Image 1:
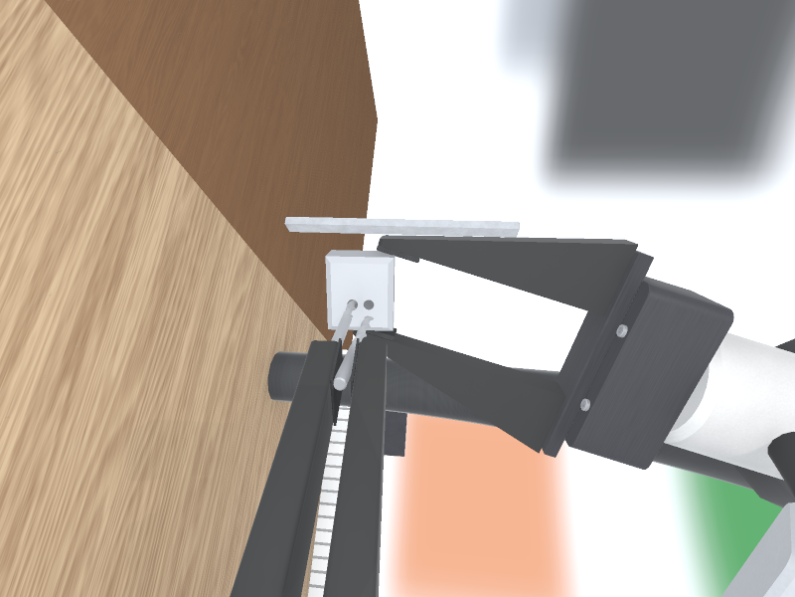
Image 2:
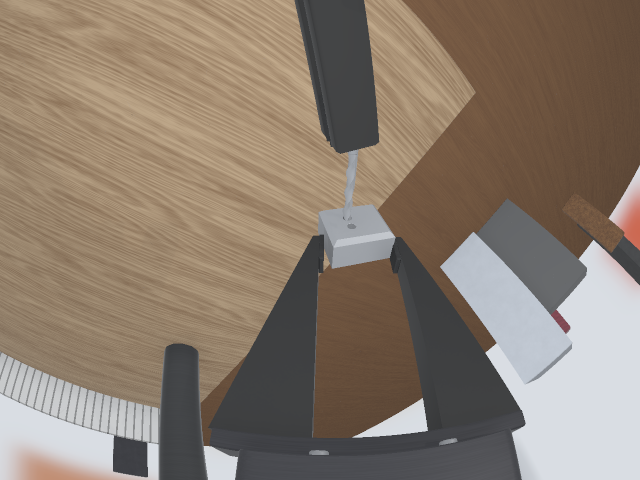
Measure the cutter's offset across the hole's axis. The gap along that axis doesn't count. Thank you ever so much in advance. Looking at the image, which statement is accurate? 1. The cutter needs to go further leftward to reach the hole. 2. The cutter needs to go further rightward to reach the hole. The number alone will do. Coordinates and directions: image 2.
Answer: 2
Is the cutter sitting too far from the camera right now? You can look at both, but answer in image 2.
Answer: No
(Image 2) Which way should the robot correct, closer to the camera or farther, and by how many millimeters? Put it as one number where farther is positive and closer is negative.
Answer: +1.9 mm
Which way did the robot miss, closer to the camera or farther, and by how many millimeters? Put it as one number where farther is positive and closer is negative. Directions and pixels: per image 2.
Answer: -1.9 mm
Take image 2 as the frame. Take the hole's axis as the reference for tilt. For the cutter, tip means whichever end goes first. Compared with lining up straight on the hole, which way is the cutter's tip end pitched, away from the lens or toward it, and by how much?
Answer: Toward the lens, 3°
